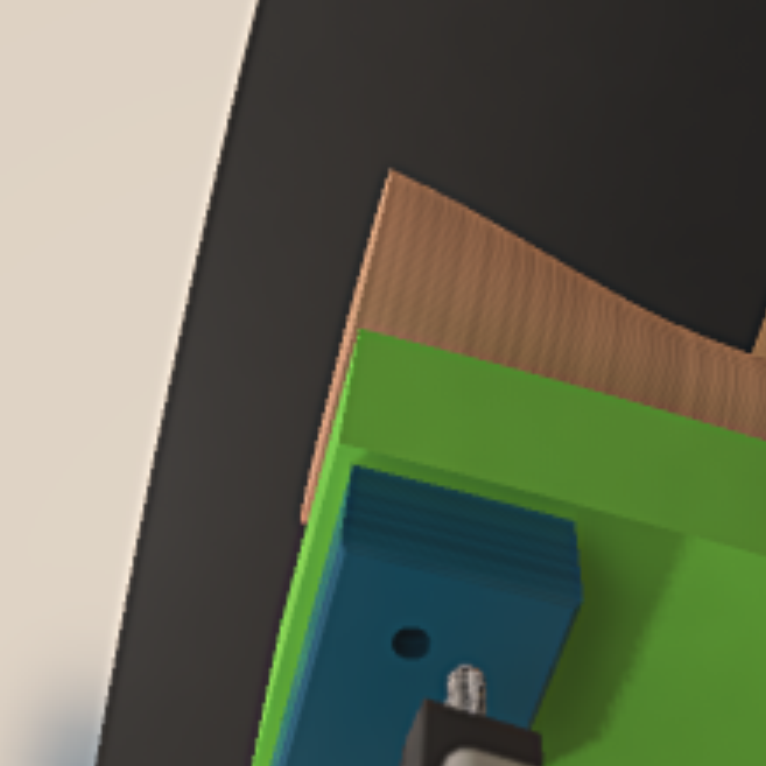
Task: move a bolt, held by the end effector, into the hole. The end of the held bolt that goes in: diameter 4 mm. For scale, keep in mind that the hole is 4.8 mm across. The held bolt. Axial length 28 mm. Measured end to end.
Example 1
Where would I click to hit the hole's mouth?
(411, 643)
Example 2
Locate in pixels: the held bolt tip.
(466, 680)
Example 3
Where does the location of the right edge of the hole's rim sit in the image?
(431, 644)
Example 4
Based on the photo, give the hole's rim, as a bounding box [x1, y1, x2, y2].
[391, 627, 431, 659]
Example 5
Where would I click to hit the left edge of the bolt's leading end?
(448, 679)
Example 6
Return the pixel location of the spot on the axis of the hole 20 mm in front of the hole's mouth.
(403, 749)
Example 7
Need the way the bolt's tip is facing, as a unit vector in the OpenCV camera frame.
[0.08, -0.59, 0.80]
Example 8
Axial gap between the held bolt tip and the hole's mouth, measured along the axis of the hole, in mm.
17 mm
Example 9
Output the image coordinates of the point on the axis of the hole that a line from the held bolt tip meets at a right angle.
(405, 730)
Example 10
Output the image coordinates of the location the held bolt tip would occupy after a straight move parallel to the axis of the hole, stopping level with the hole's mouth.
(468, 595)
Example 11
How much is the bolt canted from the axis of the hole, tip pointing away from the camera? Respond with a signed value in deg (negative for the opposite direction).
+2
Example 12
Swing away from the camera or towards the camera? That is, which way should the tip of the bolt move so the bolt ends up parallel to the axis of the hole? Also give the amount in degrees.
2° towards
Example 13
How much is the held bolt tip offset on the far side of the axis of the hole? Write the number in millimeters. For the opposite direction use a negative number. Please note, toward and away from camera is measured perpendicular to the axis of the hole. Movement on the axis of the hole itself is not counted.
-7
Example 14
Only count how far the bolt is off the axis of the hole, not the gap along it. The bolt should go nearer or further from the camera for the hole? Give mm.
Further, 7 mm.
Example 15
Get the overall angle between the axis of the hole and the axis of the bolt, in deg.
2
